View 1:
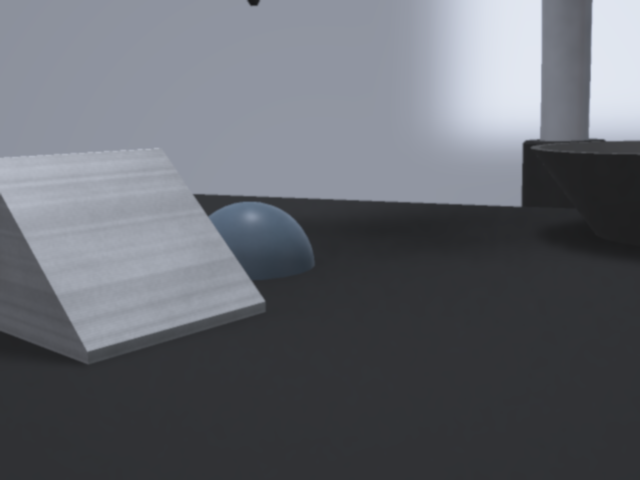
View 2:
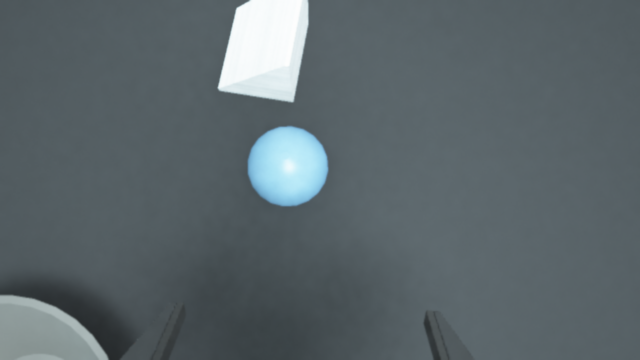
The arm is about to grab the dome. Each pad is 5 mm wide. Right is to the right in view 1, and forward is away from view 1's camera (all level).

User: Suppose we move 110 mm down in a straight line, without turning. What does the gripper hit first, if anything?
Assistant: The table
